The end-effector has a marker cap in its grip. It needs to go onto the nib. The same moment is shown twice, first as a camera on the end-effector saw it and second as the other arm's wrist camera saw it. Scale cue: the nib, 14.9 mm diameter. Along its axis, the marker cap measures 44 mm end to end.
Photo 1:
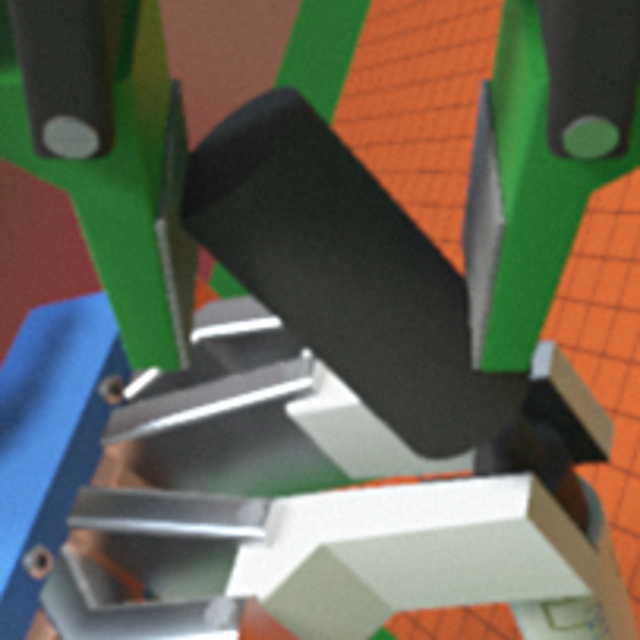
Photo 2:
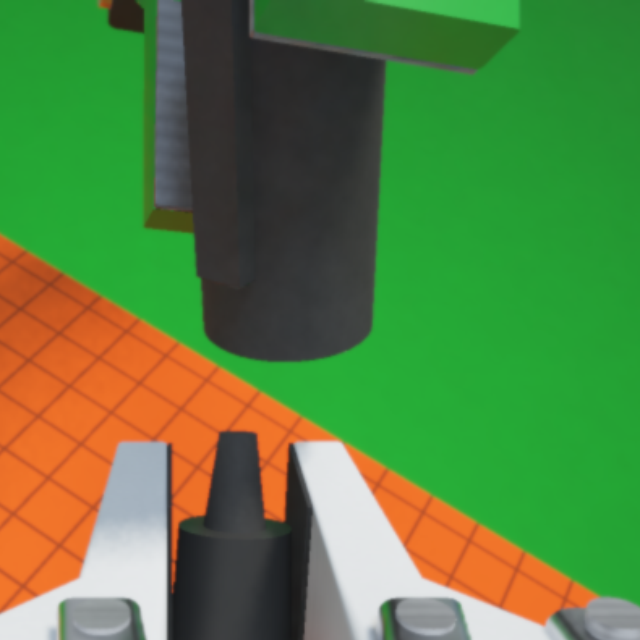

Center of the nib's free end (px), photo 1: [504, 417]
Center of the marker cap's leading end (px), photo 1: [467, 397]
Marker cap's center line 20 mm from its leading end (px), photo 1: [368, 294]
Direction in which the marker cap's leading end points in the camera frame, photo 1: [0.62, 0.64, 0.45]
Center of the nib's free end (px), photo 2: [238, 432]
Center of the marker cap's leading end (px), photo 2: [287, 326]
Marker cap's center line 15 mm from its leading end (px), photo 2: [286, 195]
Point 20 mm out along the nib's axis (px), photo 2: [244, 259]
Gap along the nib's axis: 12.6 mm
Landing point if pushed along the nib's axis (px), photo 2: [282, 435]
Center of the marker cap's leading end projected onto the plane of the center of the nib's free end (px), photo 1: [488, 450]
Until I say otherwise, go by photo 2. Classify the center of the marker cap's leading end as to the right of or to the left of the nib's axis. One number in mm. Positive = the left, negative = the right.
-5.1
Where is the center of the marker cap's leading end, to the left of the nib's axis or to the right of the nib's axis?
Right
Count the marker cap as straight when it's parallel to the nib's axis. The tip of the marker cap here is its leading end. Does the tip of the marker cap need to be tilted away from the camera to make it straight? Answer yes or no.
no
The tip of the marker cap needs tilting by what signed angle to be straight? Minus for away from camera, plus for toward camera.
+24°
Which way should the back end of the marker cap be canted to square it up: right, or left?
It should be canted right.
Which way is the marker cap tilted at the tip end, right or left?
Right
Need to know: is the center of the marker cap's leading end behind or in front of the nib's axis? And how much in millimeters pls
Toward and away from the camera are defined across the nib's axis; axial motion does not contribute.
0.9 mm in front
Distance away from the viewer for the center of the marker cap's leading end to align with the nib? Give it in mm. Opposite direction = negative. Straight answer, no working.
0.9
